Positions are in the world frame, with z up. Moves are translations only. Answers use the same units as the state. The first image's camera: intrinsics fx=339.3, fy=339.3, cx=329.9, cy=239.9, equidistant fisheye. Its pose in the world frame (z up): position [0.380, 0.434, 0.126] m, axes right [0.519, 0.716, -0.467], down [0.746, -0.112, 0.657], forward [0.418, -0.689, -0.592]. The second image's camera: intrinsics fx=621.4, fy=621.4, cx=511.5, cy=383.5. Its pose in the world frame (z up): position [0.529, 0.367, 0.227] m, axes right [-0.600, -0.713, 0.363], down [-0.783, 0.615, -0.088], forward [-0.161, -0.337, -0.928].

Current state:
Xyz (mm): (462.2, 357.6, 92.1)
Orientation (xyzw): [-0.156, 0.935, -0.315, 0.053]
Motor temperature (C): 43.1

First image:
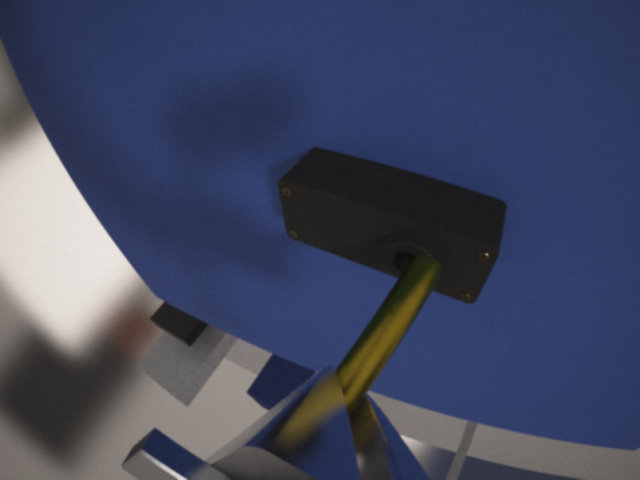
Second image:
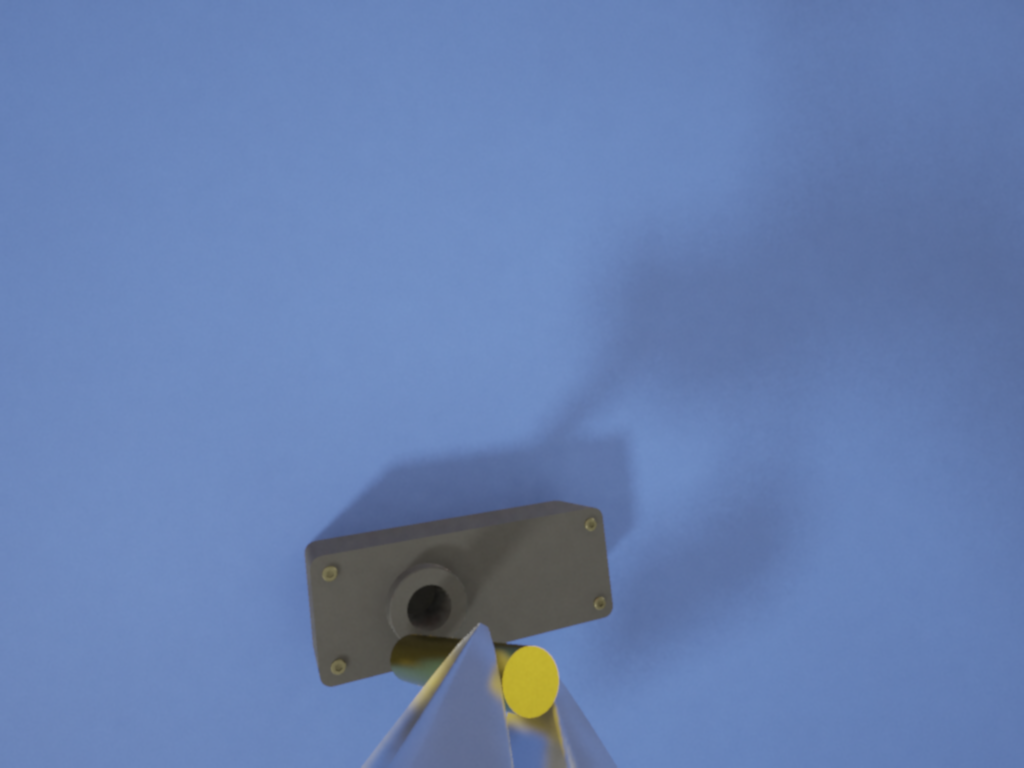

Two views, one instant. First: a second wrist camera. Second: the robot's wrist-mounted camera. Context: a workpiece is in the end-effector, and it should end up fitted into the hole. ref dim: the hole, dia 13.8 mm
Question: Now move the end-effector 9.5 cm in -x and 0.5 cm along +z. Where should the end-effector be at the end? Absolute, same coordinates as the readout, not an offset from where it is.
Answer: (367.2, 357.6, 97.1)
